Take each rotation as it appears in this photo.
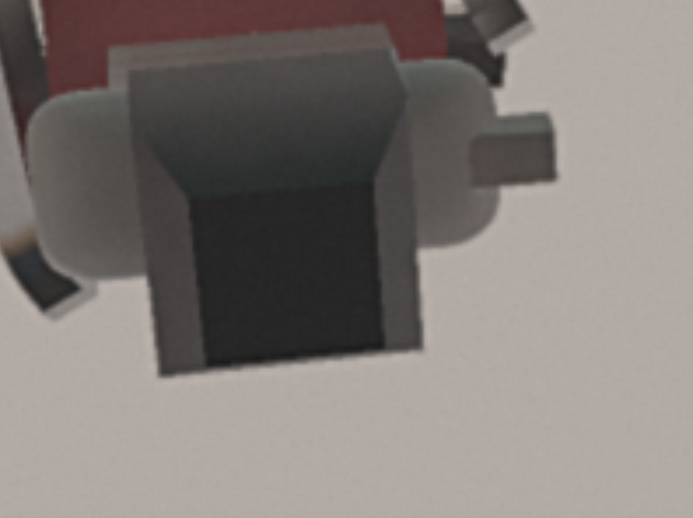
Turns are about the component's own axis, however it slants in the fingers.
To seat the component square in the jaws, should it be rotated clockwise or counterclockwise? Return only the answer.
Counterclockwise
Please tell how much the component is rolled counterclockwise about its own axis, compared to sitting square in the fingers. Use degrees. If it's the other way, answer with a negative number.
-27
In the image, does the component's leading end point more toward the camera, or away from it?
Toward
